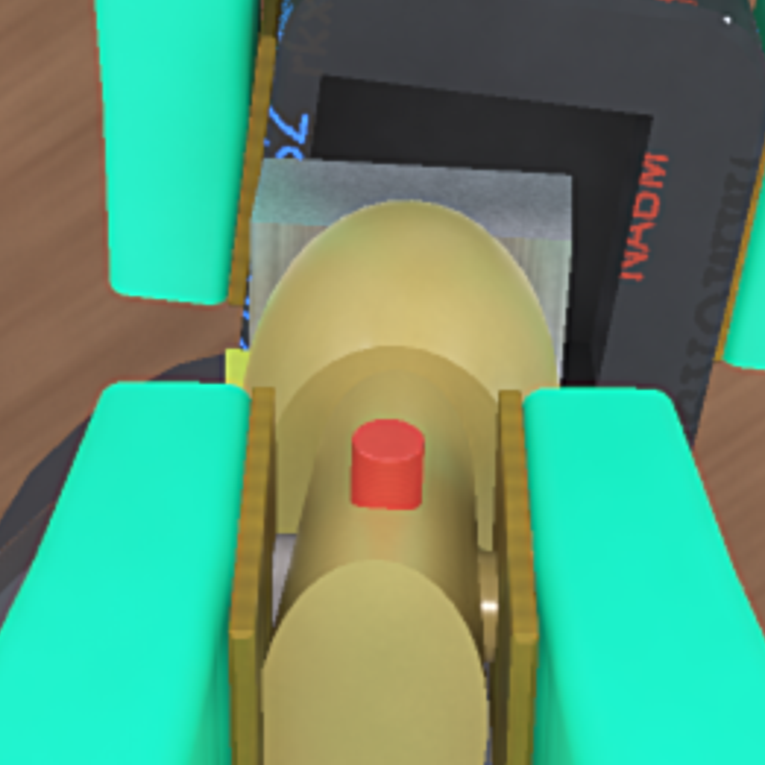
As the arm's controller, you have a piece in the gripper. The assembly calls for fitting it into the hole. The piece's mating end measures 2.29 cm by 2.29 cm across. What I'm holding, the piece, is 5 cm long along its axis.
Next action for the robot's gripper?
Tilt the piece's back end 3° right, pivoting on its tip. Turn it 6° clockwise, as seen from its back end. Move the piece 4.1 mm right. Then push it straight in.
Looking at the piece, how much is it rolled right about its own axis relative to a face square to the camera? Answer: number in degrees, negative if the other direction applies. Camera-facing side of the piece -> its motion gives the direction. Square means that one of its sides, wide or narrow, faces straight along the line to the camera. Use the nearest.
-2
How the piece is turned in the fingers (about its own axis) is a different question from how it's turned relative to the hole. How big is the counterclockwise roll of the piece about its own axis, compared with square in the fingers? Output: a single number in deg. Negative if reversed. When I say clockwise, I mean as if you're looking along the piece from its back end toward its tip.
-1
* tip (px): (411, 289)
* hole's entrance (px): (463, 239)
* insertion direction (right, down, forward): [0.00, -0.47, 0.88]
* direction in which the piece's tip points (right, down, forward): [0.05, -0.48, 0.88]
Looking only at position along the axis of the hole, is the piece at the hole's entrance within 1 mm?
no
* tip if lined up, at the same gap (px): (465, 291)
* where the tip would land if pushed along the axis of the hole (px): (411, 236)
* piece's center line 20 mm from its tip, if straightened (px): (411, 438)
